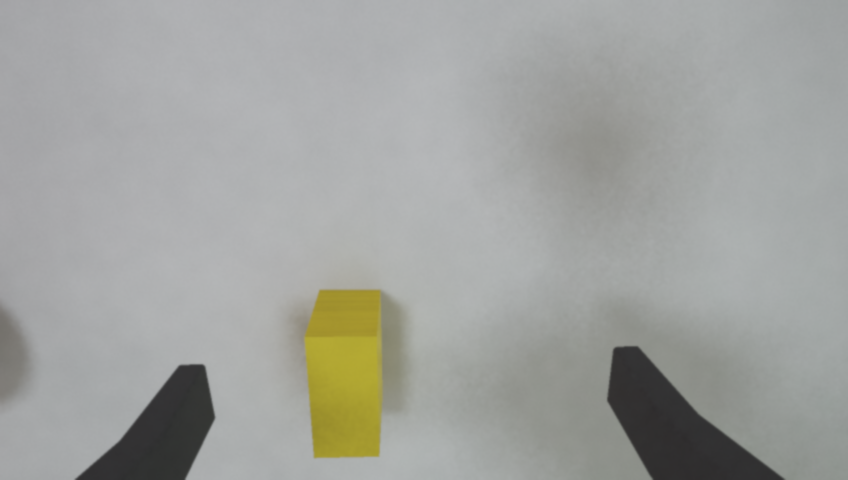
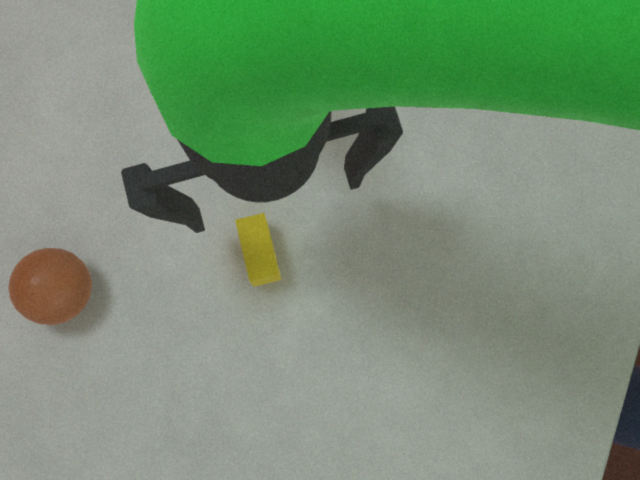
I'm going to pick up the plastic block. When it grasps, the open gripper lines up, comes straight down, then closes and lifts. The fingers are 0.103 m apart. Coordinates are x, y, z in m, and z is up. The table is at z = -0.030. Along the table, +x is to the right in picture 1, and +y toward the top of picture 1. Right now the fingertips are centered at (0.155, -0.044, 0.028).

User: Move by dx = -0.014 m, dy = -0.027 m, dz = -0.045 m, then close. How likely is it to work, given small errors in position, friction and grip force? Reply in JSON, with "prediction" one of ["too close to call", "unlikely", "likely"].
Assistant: {"prediction": "likely"}

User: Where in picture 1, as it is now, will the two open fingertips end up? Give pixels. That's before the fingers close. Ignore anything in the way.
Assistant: (222, 379) and (515, 367)
